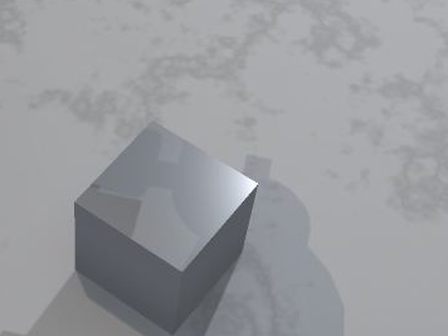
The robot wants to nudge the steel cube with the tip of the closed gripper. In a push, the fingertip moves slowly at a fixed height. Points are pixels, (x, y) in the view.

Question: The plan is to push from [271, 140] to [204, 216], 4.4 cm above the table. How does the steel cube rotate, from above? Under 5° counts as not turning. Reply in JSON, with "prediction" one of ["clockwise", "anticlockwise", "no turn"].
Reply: {"prediction": "clockwise"}
